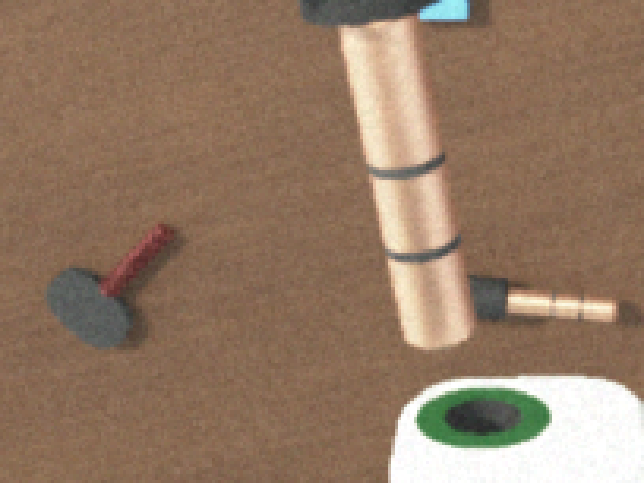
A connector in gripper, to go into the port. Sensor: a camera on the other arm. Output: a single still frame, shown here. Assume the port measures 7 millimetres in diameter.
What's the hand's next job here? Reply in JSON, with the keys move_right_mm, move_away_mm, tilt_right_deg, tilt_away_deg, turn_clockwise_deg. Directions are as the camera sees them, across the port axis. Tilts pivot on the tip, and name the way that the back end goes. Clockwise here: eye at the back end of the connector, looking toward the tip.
{"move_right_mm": 3.4, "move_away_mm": -0.6, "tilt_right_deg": 8, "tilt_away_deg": 6, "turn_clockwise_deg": 0}
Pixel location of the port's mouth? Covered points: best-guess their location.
(483, 417)
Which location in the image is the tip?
(441, 337)
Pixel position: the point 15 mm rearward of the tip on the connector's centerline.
(410, 180)
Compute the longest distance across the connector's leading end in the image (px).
51
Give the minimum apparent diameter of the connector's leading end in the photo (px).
25
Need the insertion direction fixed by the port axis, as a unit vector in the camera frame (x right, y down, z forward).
[0.02, 0.93, 0.37]
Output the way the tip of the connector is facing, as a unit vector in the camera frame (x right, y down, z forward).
[0.15, 0.87, 0.47]
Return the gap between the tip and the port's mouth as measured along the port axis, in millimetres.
8
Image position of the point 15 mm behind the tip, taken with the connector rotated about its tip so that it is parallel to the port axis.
(435, 172)
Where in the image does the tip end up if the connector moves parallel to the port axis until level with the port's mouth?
(444, 415)
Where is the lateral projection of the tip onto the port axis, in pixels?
(481, 339)
